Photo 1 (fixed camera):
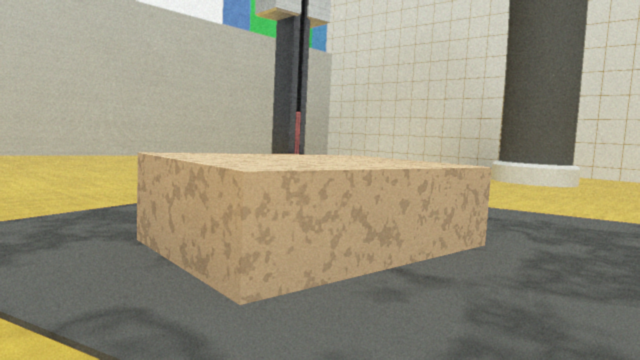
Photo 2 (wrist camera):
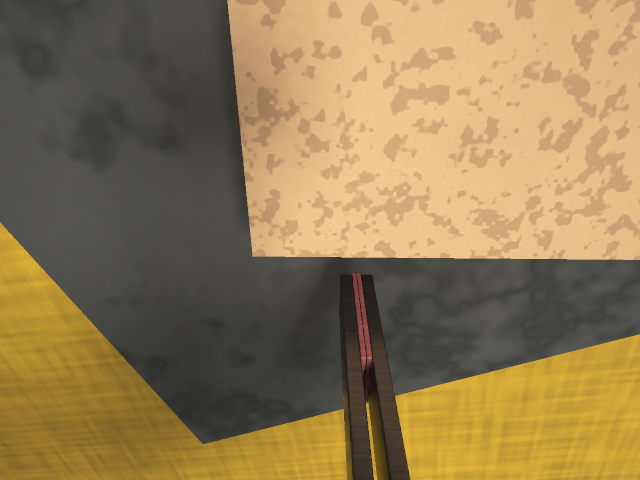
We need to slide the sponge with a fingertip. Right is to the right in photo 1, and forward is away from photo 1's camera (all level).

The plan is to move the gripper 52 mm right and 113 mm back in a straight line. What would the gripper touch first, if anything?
The sponge
